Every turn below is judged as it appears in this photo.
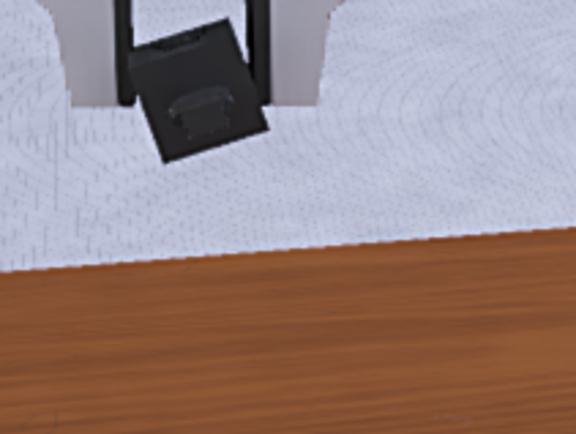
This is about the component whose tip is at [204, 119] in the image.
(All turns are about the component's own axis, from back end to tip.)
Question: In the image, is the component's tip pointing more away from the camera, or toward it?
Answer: toward
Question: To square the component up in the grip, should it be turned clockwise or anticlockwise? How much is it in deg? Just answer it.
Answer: clockwise, 18°
